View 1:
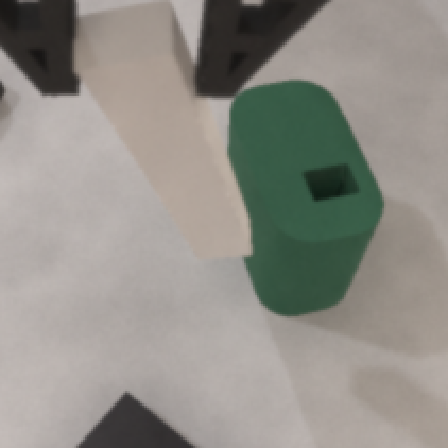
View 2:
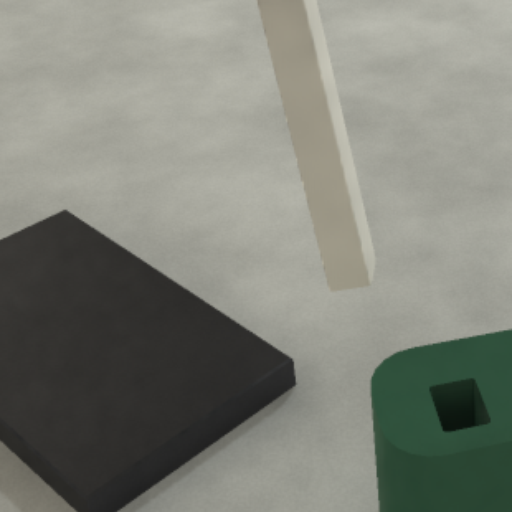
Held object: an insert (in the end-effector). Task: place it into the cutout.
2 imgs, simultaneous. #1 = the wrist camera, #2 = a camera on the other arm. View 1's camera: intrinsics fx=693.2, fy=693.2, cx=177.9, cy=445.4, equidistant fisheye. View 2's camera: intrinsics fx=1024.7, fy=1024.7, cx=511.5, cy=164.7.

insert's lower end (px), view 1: x=223, y=238
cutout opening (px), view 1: x=331, y=182
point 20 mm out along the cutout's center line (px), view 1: x=345, y=134
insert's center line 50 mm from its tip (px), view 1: x=174, y=136
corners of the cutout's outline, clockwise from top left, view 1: x=301, y=171, x=347, y=163, x=361, y=192, x=314, y=202
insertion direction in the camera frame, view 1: [0.03, 0.22, 0.98]
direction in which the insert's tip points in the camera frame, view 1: [0.21, 0.04, 0.98]
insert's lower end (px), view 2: x=353, y=275
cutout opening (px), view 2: x=459, y=404
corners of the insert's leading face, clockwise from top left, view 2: x=336, y=265, x=376, y=259, x=371, y=285, x=329, y=292
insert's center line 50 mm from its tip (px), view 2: x=299, y=49
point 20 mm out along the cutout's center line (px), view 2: x=458, y=325
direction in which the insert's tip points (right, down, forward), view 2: [0.16, 0.92, 0.36]
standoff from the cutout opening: 9.9 mm
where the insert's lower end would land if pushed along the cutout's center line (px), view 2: x=356, y=311
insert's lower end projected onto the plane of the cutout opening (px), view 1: x=222, y=259
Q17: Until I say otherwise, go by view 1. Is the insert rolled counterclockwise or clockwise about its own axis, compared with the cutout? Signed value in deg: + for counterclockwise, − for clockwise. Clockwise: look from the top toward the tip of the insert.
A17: -14
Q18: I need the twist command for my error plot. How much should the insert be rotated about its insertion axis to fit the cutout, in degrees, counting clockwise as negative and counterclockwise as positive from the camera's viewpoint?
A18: 14°
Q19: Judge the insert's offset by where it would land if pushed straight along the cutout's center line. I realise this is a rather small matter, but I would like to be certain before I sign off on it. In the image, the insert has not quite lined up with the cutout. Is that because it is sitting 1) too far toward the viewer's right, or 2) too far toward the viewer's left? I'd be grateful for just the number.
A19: 2
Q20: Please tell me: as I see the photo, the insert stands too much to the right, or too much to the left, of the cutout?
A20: Too much to the left
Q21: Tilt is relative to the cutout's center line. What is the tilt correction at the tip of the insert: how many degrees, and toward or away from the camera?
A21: 12° toward the camera
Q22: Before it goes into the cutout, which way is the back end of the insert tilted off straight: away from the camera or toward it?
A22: The back end is tilted 12° toward the camera.
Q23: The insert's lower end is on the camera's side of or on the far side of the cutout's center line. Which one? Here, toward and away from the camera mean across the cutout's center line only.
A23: camera's side
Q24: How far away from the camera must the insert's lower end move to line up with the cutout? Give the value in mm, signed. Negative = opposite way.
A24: 28.5
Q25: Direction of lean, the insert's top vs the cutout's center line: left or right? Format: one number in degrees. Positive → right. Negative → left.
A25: -8
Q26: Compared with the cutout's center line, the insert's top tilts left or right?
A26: left
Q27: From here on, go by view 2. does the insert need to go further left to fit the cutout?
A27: no
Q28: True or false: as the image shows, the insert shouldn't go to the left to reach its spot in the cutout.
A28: True
